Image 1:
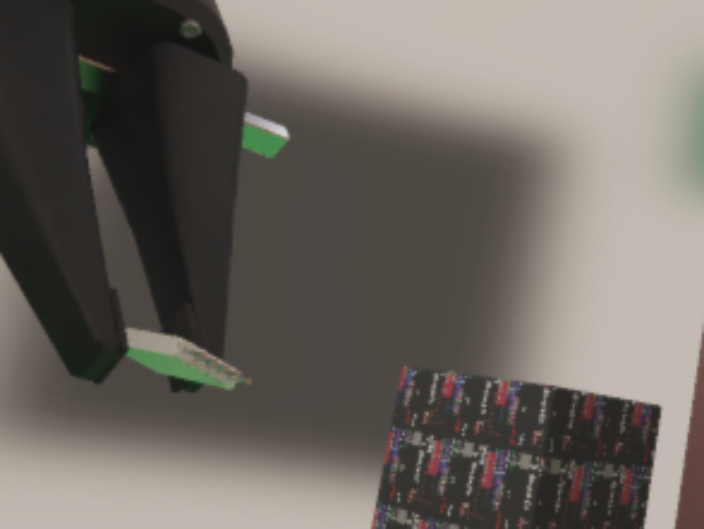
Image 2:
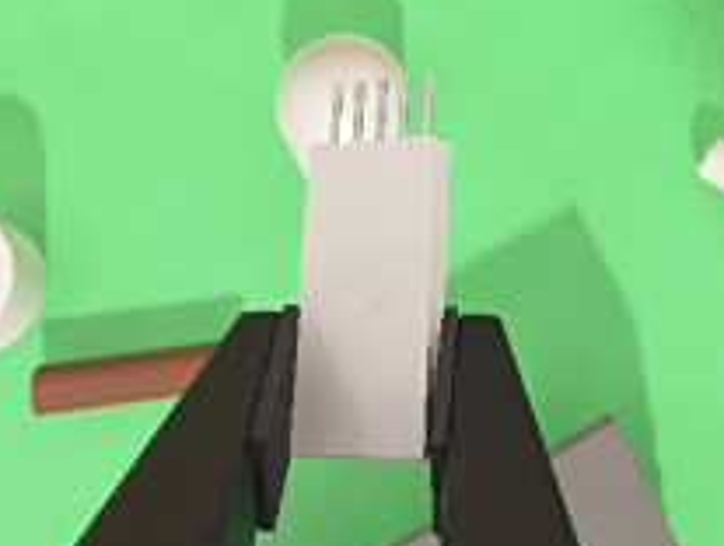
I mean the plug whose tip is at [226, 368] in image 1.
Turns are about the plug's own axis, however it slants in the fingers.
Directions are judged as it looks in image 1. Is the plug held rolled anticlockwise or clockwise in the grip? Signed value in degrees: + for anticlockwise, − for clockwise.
-19.6
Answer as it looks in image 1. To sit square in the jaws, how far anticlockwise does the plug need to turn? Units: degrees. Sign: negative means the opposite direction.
19.6
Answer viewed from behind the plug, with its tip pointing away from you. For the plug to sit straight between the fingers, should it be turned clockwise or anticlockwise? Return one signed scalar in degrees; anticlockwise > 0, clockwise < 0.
-19.6
